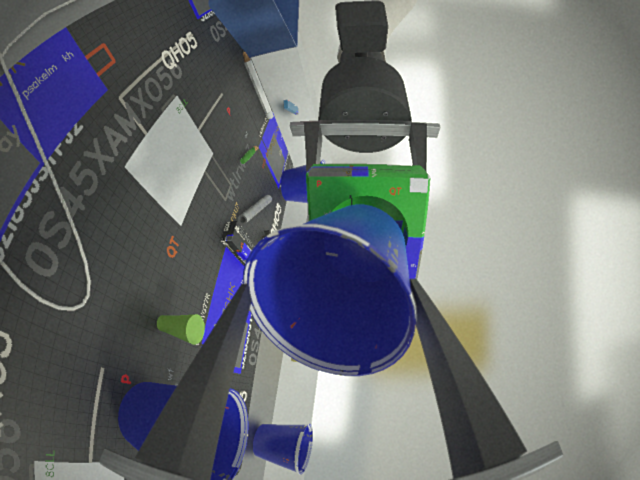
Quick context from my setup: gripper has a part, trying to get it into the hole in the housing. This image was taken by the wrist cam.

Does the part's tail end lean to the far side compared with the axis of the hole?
no
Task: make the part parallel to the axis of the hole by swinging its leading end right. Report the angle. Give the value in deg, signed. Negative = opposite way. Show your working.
Leading end at (362, 245)
50 mm back along its center line: (335, 290)
If it were straight, that would be at (361, 297)
The difference has a component of 26.3 px left
At about 2.13 px/mm, that's 26.3 / 2.13 = 12.3 mm
Its tail end leans asin(12.3 / 50) = 14° that way, so its leading end points right
So: -14
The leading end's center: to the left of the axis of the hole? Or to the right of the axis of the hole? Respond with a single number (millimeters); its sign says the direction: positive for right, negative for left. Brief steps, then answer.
Leading end at (362, 245), hole at (366, 236)
Gap along the axis ≈ 12.5 mm
Pushed straight in, it lands at (362, 236)
Its miss has a component of 3.7 px left
Scale that way ≈ 1.51 px/mm
Offset = 3.7 / 1.51 = 2.5 mm
So: -2.5
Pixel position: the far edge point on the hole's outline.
(366, 272)
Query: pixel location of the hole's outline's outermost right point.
(408, 236)
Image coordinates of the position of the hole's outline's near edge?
(365, 195)
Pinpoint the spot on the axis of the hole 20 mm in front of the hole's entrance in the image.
(366, 251)
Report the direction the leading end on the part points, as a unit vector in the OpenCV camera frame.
[0.40, -0.42, 0.81]
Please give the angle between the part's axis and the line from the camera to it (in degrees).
29 deg
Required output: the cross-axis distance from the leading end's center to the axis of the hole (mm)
2.5 mm
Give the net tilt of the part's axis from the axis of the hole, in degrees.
15 deg
